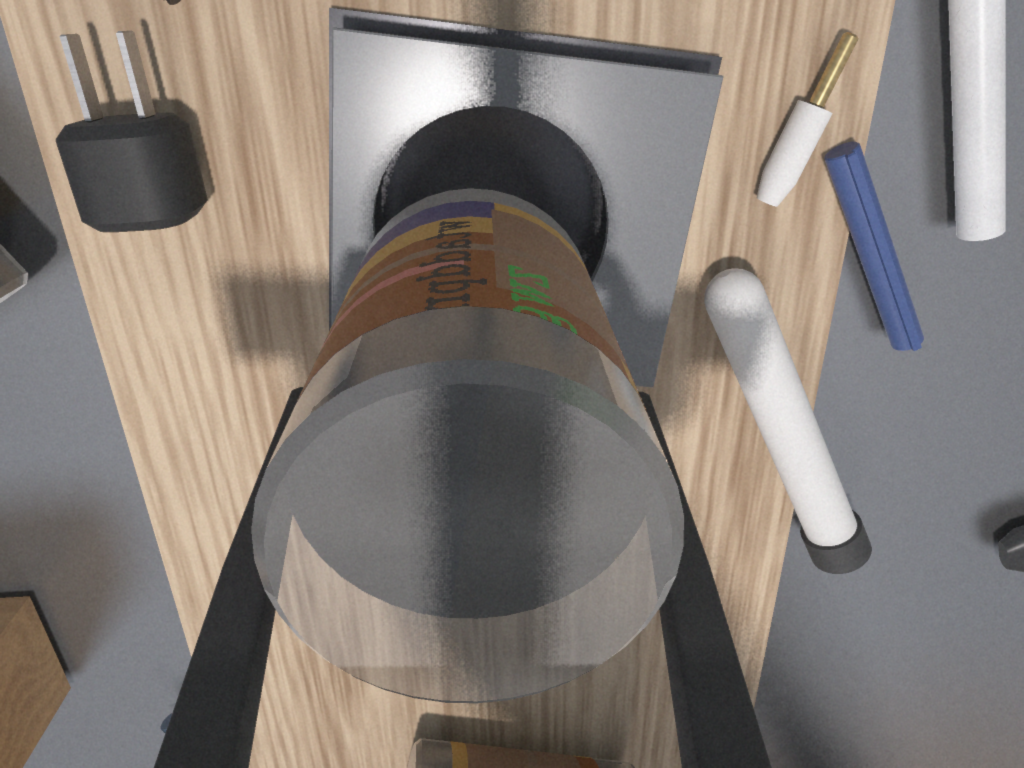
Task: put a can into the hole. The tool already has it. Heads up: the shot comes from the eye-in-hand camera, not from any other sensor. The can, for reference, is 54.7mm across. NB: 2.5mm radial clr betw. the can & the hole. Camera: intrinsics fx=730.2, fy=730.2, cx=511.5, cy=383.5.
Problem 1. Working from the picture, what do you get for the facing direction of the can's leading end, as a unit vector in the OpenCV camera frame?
[-0.04, -0.46, 0.89]
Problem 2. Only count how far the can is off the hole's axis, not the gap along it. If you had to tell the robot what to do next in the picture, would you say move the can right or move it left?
I'd say move it right.
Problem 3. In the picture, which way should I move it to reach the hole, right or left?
right
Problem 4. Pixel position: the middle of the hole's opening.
[491, 231]
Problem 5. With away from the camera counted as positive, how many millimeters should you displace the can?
-11.8 mm
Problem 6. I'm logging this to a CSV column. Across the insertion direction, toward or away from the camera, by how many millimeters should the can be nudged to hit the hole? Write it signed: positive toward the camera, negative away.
11.8
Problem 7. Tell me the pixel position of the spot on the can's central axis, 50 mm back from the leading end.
[472, 406]
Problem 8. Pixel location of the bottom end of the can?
[474, 304]
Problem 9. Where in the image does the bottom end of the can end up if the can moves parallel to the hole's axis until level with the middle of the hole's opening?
[474, 275]
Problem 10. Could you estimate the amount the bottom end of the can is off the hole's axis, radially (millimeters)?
12.6 mm
